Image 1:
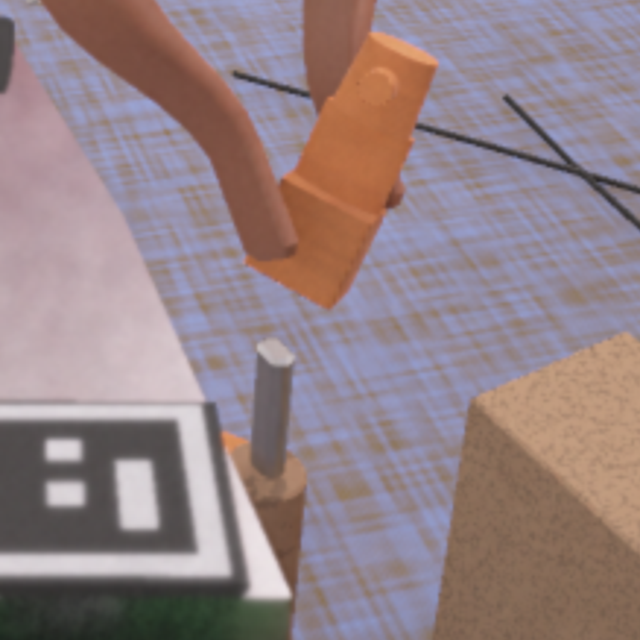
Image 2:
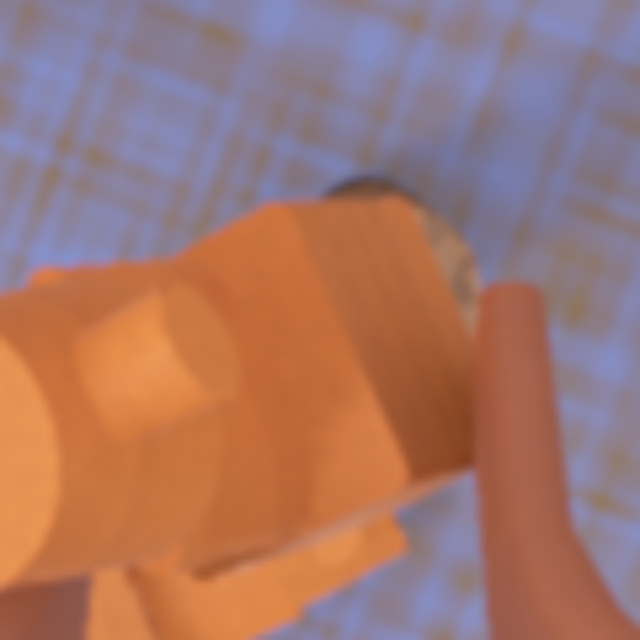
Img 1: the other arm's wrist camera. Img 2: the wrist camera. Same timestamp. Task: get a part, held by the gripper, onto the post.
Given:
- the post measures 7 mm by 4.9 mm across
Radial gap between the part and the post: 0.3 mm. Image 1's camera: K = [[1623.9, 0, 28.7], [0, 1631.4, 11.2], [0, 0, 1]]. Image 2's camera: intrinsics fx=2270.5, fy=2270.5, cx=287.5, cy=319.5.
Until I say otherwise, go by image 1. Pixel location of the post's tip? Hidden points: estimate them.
[276, 348]
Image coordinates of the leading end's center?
[296, 277]
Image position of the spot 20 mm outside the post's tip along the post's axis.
[283, 252]
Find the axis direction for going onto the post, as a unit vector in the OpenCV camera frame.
[0.02, 0.87, 0.49]
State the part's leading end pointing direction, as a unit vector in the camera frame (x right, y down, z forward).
[-0.36, 0.90, 0.25]
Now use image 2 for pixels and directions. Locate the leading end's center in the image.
[365, 369]
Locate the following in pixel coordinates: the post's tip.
[415, 341]
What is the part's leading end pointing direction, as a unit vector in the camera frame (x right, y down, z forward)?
[0.44, -0.06, 0.90]
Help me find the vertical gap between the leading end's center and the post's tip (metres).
0.013
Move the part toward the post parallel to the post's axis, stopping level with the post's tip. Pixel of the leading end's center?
[358, 345]
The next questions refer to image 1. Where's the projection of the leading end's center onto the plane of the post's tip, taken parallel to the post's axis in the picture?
[291, 338]
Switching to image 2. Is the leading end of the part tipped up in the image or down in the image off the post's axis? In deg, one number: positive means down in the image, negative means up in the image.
+1
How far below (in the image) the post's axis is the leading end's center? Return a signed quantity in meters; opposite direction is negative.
0.000
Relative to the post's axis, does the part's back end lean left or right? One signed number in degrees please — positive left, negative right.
+26
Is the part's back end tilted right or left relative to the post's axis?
Left
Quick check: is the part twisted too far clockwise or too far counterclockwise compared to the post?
counterclockwise
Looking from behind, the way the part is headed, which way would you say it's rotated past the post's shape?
Counterclockwise.
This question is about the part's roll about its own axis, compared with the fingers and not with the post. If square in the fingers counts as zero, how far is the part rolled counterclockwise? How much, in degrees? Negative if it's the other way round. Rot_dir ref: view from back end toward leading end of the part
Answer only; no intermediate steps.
+27
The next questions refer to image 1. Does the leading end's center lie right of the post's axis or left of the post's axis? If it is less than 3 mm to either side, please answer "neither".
neither
